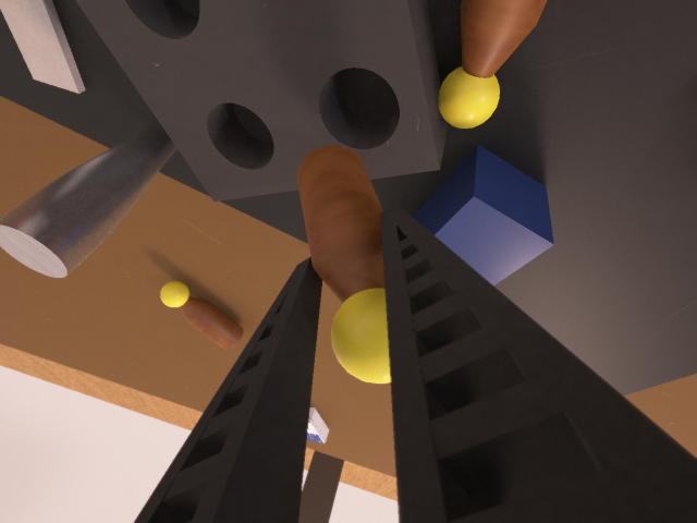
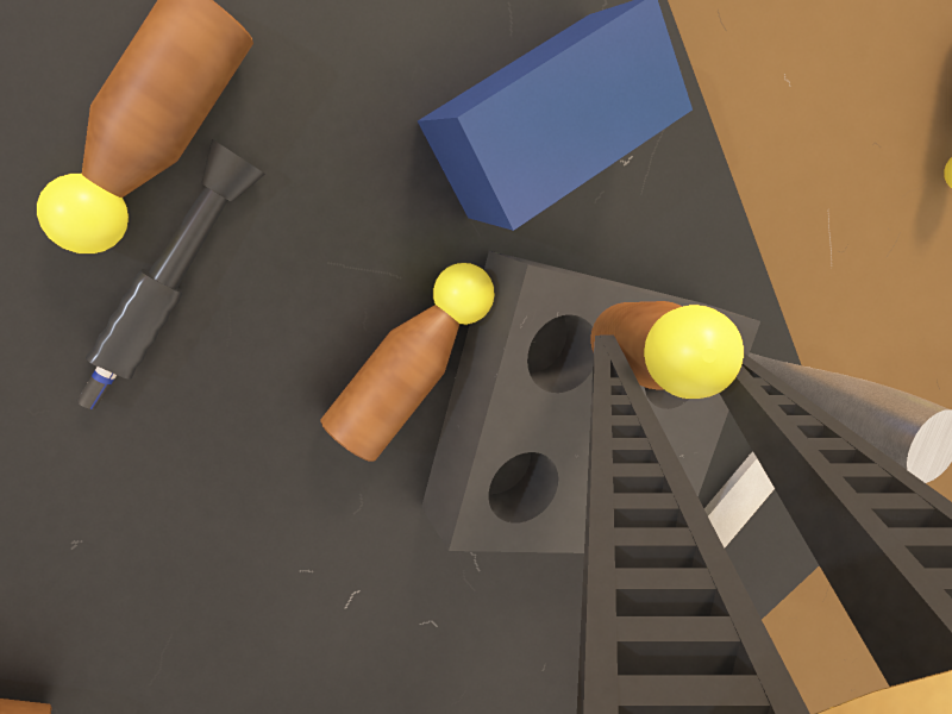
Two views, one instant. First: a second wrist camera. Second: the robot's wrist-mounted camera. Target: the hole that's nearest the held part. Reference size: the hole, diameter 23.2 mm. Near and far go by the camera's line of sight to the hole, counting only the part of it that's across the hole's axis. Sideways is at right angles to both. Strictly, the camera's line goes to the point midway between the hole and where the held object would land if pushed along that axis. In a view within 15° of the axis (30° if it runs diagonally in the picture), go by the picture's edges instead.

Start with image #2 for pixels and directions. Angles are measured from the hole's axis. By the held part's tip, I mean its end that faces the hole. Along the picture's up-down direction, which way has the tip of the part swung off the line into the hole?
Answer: Downward
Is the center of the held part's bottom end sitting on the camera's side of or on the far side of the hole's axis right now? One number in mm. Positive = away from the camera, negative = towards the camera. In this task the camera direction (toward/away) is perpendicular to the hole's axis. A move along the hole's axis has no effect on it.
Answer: 5.3
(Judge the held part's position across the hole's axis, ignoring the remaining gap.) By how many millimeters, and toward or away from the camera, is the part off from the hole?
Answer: 5.3 mm away from the camera.
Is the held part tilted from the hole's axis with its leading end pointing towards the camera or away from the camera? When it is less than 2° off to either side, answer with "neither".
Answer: away
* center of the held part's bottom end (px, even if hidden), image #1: [331, 175]
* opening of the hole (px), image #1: [358, 111]
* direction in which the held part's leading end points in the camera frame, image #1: [-0.19, -0.72, 0.67]
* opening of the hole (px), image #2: [563, 354]
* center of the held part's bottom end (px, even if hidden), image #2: [626, 338]
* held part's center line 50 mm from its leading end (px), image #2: [687, 351]
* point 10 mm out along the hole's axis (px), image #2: [582, 365]
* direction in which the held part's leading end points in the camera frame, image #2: [0.00, -0.08, 1.00]
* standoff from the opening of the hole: 14.7 mm
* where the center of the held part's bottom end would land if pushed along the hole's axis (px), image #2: [596, 325]
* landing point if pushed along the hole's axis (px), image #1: [345, 148]
